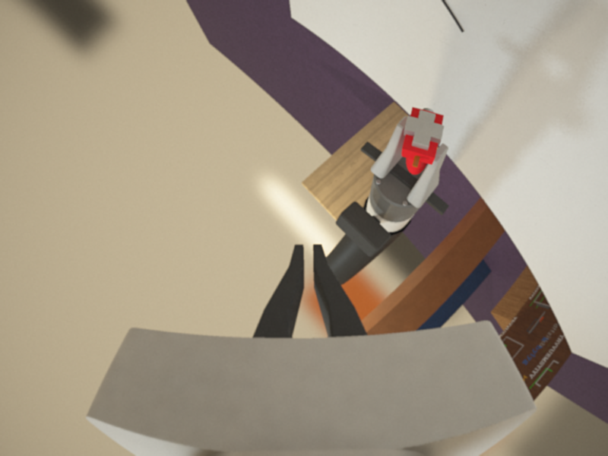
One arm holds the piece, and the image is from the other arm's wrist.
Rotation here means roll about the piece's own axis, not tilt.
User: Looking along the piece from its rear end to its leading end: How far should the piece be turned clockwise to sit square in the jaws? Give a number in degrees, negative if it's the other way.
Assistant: -23
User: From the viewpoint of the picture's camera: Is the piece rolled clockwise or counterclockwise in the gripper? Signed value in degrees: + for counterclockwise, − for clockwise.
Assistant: +23
